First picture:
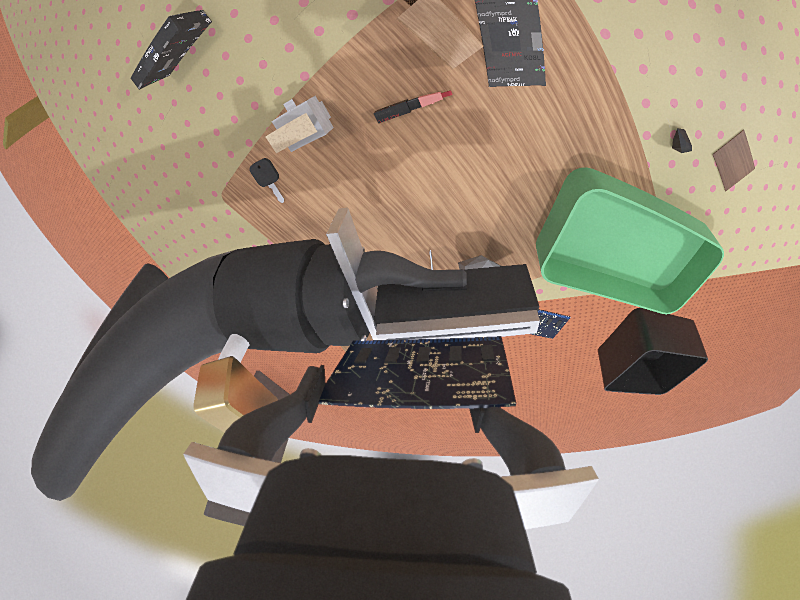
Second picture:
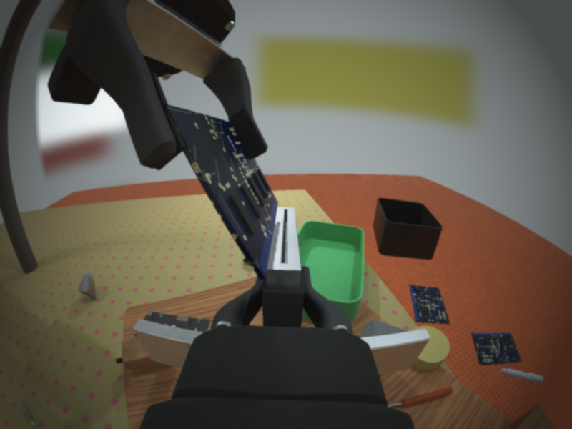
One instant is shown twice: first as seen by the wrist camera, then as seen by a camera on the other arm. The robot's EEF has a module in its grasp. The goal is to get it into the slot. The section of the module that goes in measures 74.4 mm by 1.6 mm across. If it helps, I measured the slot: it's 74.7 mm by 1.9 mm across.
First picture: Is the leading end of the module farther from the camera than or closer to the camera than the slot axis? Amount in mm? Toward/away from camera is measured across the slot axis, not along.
Closer, 4.3 mm

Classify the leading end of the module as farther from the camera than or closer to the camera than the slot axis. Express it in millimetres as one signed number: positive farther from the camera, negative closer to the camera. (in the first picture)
-4.3

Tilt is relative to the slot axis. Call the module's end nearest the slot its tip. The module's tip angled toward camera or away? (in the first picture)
away

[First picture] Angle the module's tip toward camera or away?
toward

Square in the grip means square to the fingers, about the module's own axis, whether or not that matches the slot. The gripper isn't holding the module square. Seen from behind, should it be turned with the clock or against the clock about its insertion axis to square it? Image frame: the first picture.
It should be turned with the clock.

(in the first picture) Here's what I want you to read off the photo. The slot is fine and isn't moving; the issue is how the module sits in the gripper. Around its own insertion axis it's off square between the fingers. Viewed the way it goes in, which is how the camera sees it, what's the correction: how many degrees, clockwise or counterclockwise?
10.0 degrees clockwise

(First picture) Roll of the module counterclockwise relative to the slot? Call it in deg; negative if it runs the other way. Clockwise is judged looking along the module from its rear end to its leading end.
-0.9

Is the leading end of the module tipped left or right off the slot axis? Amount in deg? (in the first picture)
Right, 4.3 deg

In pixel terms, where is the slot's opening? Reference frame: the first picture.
x=458, y=334

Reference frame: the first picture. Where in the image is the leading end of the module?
x=425, y=340

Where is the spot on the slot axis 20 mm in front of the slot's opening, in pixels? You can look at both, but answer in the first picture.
x=461, y=369

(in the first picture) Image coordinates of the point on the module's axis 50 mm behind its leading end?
x=410, y=406

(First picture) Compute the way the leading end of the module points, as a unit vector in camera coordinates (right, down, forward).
[0.17, -0.36, 0.92]

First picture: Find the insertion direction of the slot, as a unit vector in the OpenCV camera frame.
[0.04, -0.76, 0.65]

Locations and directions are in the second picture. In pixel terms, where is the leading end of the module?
x=272, y=227

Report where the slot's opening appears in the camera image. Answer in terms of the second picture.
x=285, y=227

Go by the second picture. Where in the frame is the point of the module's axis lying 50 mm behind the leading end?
x=213, y=119

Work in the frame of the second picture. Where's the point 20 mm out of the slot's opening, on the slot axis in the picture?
x=286, y=186

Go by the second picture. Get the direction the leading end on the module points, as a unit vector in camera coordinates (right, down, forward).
[0.45, 0.85, 0.28]

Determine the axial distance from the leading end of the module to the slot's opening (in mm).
5.3 mm

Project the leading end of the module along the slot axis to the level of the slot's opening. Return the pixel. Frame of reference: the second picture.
x=272, y=239

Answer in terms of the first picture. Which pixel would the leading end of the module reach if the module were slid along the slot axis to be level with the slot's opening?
x=425, y=331

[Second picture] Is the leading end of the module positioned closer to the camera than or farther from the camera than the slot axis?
Closer

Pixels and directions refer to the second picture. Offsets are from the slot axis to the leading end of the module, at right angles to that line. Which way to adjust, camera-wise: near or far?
Far.
